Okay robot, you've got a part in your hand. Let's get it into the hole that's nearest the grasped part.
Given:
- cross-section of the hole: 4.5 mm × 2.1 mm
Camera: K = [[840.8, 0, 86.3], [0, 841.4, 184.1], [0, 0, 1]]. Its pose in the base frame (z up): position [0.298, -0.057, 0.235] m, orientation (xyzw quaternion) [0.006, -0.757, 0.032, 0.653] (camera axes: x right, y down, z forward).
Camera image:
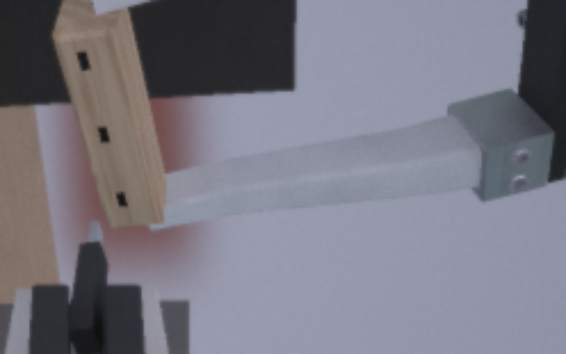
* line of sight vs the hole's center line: 38.1°
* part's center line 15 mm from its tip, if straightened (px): [87, 285]

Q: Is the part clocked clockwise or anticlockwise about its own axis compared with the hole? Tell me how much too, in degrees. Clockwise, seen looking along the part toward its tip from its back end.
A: Can't tell exactly from this view: probably between 10.0° clockwise and 28.0° anticlockwise. A closer look or another angle would help.
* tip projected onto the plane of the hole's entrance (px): [112, 137]

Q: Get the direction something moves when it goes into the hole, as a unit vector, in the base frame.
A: [-0.72, -0.69, 0.04]
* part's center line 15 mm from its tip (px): [90, 286]

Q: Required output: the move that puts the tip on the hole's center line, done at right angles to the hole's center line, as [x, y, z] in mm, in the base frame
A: [0.5, -0.6, -1.7]

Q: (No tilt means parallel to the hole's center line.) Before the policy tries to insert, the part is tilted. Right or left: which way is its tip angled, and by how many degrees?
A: Left, 2.5 degrees
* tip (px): [96, 227]
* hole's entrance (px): [103, 134]
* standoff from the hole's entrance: 28.2 mm

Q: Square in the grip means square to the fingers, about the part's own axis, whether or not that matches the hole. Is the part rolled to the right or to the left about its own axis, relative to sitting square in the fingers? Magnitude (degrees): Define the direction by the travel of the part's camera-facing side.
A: Unclear from this view: probably between 35.0° left and 3.0° right. A closer look or another angle would help.
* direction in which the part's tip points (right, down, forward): [0.08, -0.67, 0.74]
